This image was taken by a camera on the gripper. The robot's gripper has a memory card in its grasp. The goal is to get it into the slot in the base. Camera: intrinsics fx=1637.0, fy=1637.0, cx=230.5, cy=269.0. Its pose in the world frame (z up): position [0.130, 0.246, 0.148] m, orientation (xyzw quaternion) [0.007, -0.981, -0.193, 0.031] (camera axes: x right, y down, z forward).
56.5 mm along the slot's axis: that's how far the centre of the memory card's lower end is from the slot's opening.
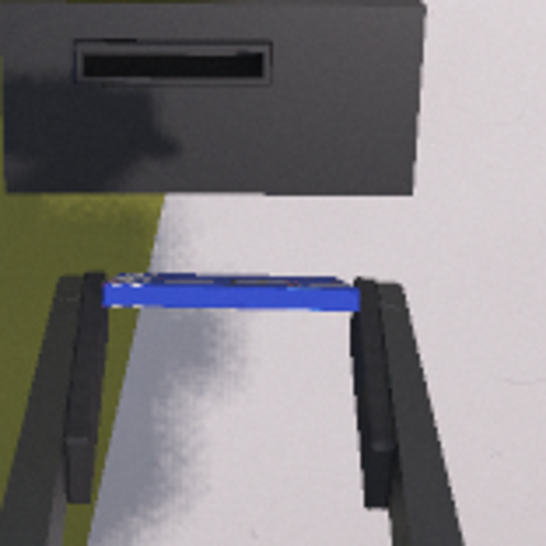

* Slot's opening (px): (173, 64)
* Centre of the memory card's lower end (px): (229, 283)
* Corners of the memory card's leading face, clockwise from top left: (123, 272), (335, 277), (335, 295), (122, 290)
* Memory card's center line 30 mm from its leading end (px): (230, 296)
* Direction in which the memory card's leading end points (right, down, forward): [-0.01, -0.03, 1.00]
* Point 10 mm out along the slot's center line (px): (175, 83)
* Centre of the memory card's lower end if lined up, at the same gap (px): (186, 199)
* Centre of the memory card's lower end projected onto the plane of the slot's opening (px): (206, 133)
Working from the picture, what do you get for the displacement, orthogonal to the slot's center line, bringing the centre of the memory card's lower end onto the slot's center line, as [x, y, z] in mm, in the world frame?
[4.9, -10.1, 0.0]
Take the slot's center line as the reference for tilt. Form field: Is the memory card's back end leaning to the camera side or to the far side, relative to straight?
The back end leans 21° to the camera side.
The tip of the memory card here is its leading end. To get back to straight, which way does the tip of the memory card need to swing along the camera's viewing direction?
Toward the camera
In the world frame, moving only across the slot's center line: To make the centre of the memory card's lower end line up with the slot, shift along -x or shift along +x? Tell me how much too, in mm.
+x, 4.9 mm
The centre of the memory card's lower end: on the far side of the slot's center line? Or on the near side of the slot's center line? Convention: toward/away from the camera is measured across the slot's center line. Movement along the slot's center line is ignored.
Far side
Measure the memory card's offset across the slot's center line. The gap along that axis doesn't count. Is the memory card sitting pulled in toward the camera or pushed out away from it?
Pushed out away from the camera, 10.7 mm.
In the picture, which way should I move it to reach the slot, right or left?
left
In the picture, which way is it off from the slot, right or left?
right
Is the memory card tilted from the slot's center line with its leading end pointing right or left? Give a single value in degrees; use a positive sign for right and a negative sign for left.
1
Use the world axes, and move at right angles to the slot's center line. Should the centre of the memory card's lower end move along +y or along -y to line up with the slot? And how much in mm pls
-y, 10.1 mm
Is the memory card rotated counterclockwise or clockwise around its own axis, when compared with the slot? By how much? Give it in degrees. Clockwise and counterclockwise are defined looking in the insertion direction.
Clockwise, 1°
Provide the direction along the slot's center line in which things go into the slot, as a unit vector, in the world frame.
[0.00, 0.00, -1.00]
